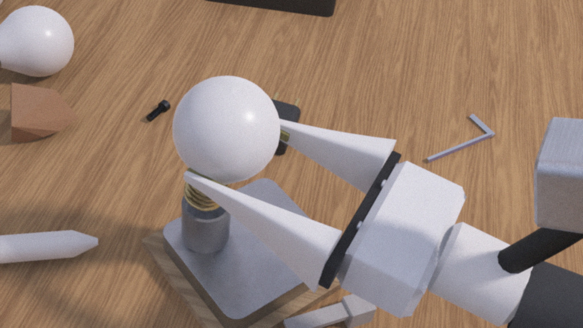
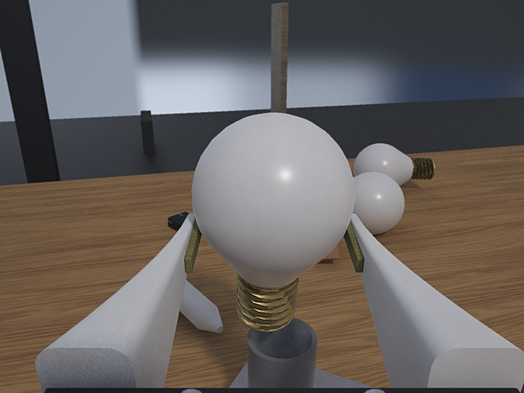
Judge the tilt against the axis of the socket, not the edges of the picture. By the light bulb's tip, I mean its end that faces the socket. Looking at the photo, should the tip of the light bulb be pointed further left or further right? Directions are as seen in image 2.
It should be pointed further right.
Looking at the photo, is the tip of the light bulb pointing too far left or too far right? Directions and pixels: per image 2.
It's pointing too far left.
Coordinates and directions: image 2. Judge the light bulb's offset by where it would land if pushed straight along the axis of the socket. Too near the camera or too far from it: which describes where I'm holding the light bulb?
Too near the camera.
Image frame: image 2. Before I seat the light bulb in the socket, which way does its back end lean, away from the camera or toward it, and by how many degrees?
Toward the camera, by 11 degrees.
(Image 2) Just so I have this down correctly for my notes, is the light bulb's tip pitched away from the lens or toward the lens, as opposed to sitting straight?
Away
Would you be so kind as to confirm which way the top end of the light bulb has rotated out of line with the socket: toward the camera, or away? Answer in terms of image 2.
Toward
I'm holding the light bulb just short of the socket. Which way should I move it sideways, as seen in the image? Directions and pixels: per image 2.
Right.
